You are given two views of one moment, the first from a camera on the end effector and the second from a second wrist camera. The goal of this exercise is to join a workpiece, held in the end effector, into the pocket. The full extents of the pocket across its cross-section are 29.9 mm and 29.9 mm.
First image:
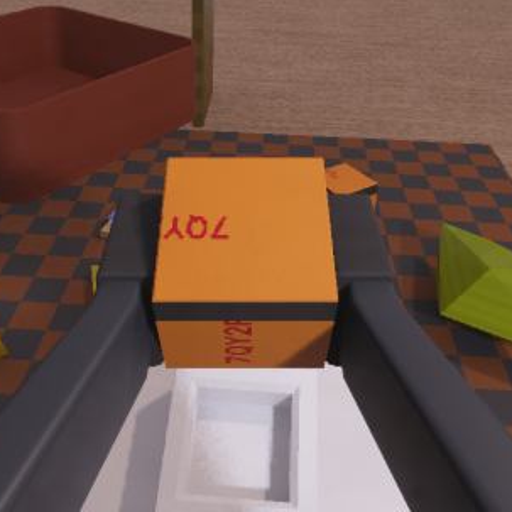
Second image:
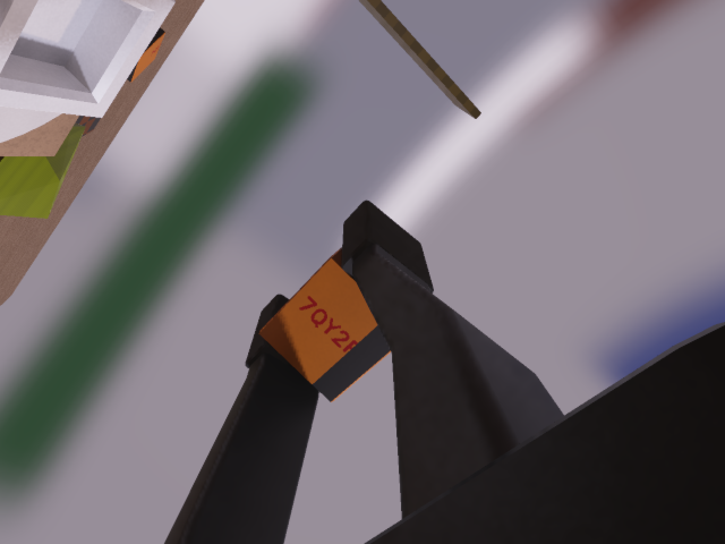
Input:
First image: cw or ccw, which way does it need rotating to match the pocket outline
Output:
cw

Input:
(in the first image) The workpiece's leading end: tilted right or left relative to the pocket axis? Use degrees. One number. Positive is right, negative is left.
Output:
0

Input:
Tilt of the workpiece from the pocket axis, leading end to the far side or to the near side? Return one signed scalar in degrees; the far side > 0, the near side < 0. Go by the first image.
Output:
0

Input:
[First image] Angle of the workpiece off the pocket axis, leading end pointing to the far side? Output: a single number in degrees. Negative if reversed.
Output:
0
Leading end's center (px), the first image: (245, 297)
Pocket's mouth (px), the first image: (240, 439)
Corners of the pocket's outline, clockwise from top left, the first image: (196, 384), (293, 391), (290, 500), (183, 492)
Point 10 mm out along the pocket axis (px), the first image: (240, 427)
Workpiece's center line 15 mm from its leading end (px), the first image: (245, 256)
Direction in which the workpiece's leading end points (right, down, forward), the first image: [0.00, 0.70, 0.72]
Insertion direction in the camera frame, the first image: [0.00, 0.70, 0.72]
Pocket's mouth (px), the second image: (81, 46)
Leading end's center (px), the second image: (312, 278)
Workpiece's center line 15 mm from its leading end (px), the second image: (351, 316)
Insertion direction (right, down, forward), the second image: [-0.71, -0.70, -0.04]
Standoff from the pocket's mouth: 86.6 mm
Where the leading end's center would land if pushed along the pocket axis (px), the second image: (77, 49)
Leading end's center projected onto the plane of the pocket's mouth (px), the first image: (245, 442)
